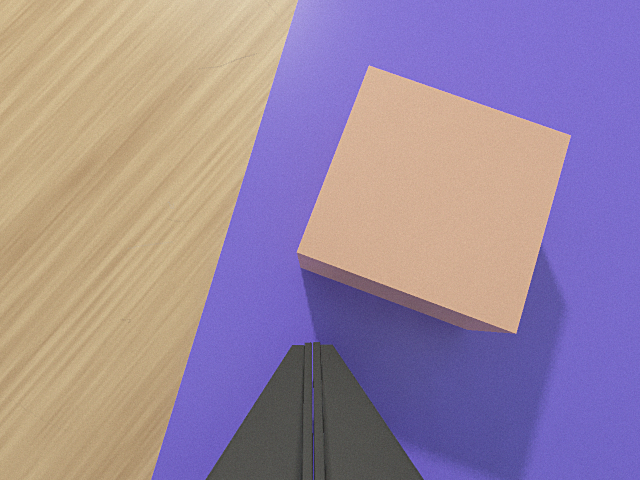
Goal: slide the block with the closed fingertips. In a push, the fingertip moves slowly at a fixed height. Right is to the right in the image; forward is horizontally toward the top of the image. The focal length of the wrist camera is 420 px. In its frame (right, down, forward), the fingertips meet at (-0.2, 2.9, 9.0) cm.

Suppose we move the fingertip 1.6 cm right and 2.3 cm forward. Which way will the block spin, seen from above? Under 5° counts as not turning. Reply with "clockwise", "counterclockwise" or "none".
none

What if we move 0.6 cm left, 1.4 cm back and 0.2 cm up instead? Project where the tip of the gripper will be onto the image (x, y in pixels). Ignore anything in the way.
(281, 450)
